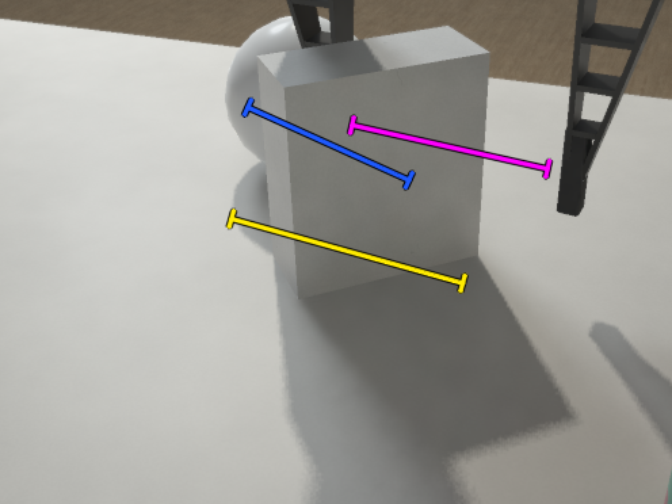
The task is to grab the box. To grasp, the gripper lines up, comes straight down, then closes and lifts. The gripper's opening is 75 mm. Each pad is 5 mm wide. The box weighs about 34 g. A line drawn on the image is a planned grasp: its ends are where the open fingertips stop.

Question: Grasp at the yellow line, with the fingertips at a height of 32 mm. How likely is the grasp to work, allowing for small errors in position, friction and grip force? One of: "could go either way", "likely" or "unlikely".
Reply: unlikely
